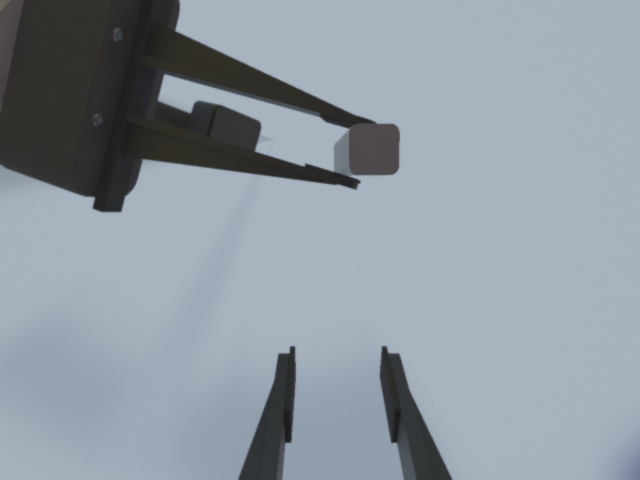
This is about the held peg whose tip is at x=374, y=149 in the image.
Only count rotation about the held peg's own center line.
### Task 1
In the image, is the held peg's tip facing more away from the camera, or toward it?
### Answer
Toward
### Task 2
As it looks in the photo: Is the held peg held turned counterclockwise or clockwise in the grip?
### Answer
Counterclockwise
